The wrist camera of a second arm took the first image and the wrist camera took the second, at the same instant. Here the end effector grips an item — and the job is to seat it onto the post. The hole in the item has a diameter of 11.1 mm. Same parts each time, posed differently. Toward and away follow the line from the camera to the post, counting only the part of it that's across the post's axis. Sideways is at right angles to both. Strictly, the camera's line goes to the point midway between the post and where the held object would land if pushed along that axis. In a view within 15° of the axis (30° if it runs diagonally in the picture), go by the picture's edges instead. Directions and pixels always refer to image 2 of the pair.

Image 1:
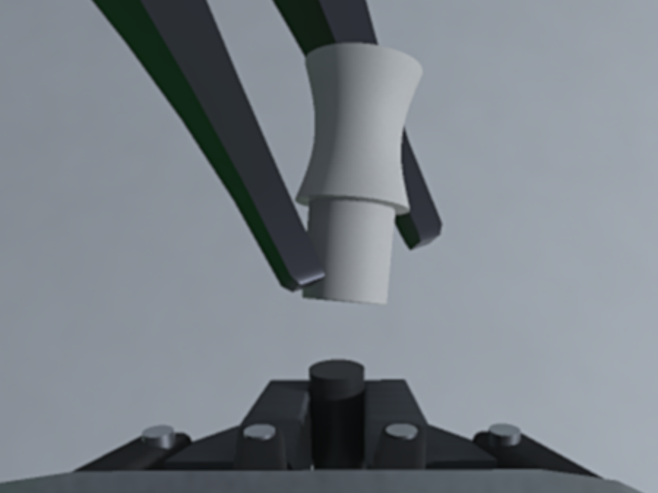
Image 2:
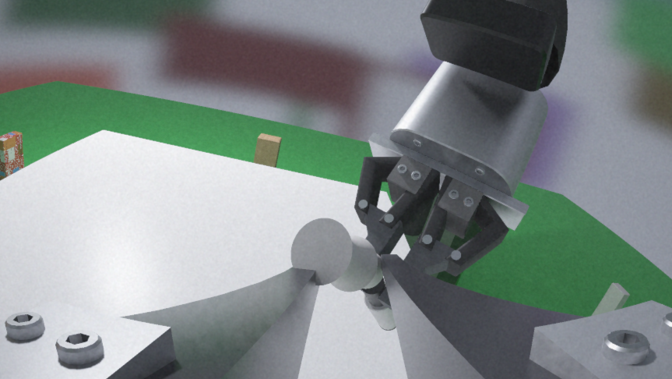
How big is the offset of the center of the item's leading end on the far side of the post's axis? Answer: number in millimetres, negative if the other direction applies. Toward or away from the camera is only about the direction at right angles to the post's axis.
1.9

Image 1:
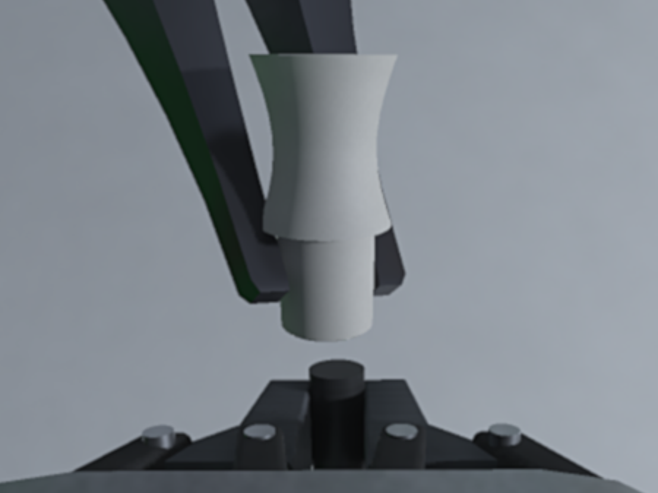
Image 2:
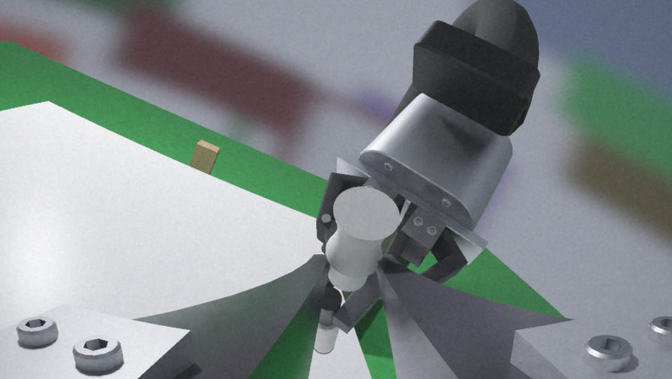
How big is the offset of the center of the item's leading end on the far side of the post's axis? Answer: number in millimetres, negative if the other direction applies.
7.8

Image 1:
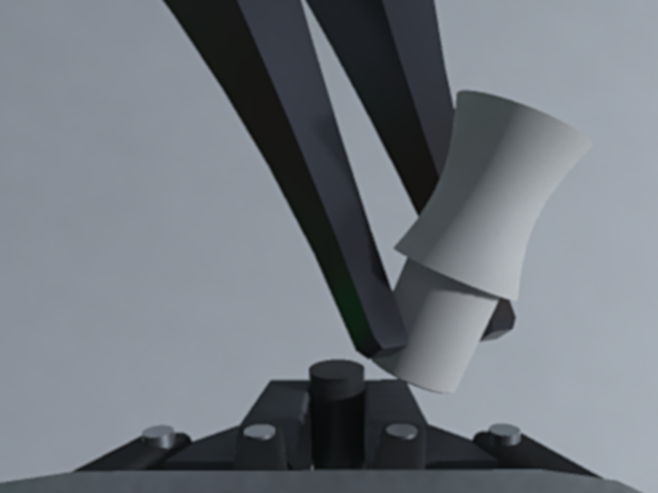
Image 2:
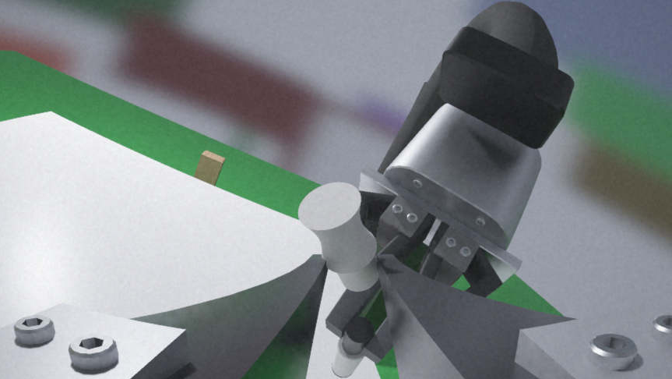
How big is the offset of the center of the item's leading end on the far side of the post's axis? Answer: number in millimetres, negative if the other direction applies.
20.0

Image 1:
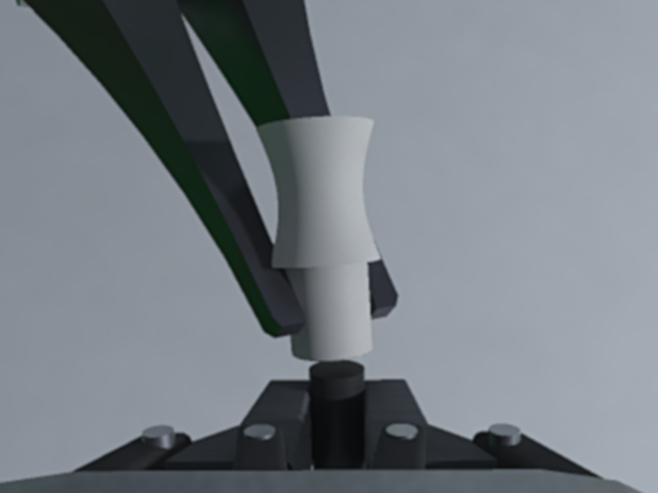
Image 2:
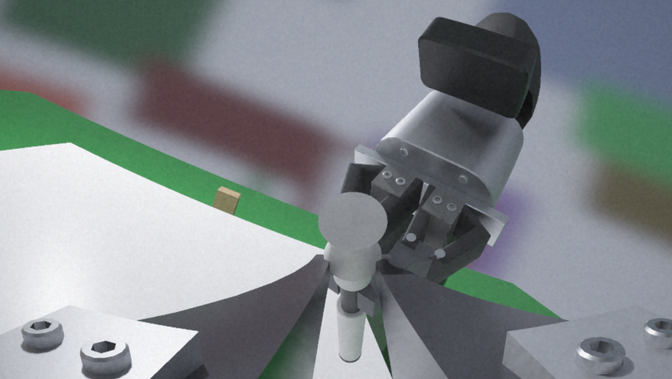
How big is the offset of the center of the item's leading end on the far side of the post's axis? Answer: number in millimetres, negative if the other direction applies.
-1.6

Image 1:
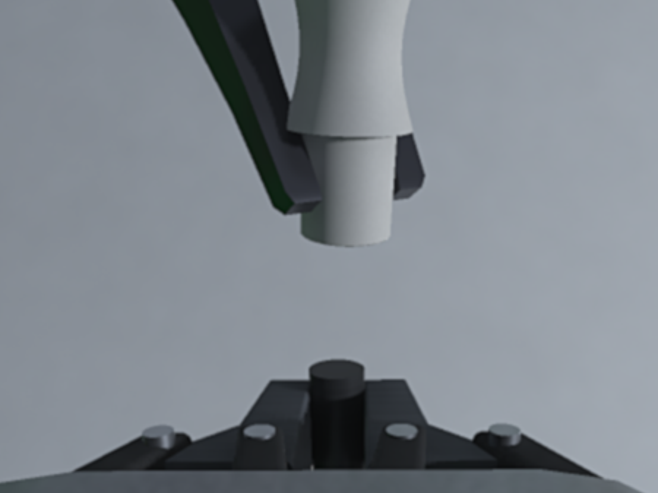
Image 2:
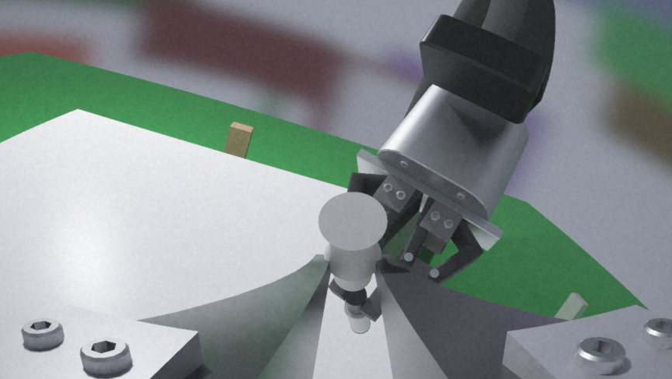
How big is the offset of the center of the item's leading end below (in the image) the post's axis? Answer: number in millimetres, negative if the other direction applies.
-3.2
